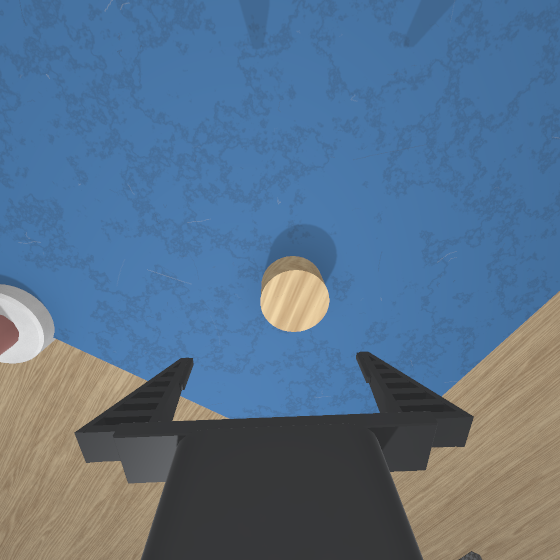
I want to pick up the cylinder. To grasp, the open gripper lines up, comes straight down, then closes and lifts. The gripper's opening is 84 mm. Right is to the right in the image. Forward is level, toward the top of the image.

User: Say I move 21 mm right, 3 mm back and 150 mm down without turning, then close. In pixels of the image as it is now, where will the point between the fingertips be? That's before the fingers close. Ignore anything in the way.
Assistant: (293, 264)

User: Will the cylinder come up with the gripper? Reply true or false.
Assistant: false
